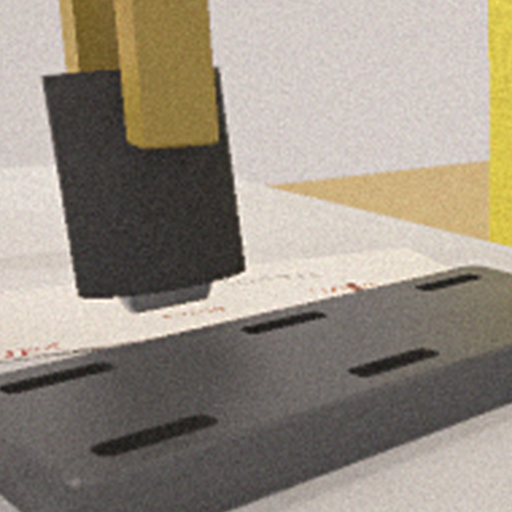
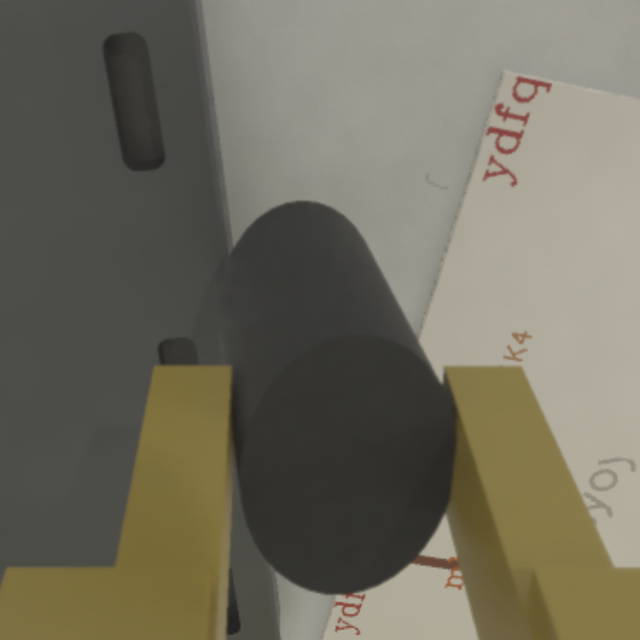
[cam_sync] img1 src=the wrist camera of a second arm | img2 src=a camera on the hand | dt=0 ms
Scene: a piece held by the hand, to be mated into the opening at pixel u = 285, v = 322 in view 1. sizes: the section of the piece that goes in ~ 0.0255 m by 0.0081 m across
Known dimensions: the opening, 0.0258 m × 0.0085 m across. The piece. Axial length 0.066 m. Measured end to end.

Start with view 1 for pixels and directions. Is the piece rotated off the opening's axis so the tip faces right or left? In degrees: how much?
3 degrees right
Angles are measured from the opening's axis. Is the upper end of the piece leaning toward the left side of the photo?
Yes
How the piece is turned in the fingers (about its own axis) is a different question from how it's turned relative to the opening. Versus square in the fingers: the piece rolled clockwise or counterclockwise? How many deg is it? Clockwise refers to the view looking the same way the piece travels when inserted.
0 degrees
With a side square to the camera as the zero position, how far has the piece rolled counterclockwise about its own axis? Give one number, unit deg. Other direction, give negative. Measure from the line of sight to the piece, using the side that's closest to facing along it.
19
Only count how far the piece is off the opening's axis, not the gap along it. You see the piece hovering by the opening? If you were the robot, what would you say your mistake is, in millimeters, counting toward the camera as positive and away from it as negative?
-13.3 mm
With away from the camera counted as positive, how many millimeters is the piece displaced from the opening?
13.3 mm
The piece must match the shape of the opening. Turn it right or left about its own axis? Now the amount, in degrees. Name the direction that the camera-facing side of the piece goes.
6 degrees right
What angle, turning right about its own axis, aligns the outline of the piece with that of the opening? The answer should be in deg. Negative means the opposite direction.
6
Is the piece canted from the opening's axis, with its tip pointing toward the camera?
yes
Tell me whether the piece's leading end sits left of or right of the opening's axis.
left
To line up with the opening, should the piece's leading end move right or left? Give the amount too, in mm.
31.3 mm right
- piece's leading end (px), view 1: (168, 305)
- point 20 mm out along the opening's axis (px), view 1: (281, 253)
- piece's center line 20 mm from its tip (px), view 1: (158, 236)
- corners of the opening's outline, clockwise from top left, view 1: (236, 328), (314, 310), (331, 315), (253, 335)
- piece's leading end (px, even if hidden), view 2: (294, 300)
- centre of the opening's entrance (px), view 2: (183, 389)
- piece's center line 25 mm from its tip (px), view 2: (311, 353)
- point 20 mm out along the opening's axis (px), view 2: (177, 437)
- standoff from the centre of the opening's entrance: 4.1 mm
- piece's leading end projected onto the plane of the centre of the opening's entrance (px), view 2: (294, 292)
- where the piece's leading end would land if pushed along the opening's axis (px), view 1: (169, 318)
